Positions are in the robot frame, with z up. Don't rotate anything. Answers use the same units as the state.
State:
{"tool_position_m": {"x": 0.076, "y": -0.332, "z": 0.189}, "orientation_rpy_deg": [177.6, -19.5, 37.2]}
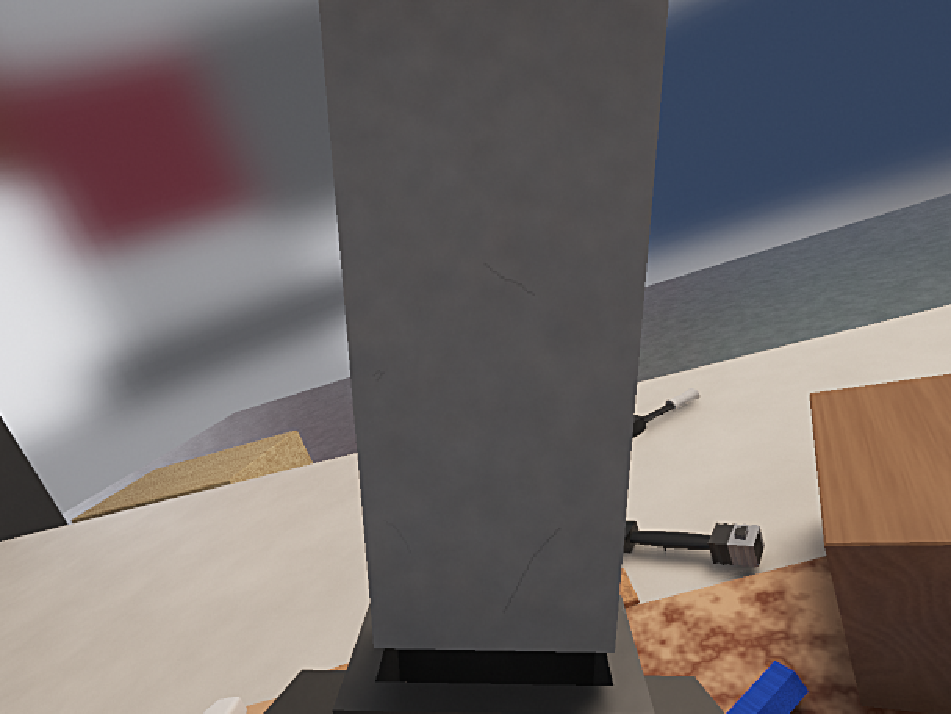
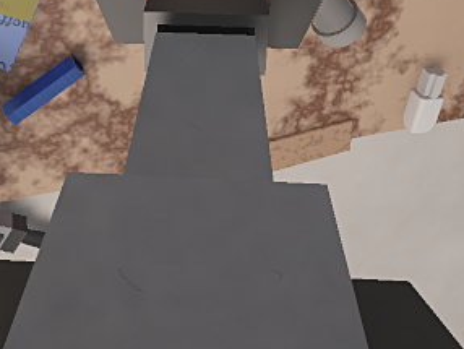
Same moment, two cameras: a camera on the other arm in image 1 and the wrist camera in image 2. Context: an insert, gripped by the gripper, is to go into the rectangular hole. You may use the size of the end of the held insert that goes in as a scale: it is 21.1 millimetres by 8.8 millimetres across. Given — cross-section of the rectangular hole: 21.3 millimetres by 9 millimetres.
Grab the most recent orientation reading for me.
[177.6, -19.5, 37.2]
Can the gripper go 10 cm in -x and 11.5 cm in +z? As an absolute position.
{"x": -0.024, "y": -0.332, "z": 0.304}
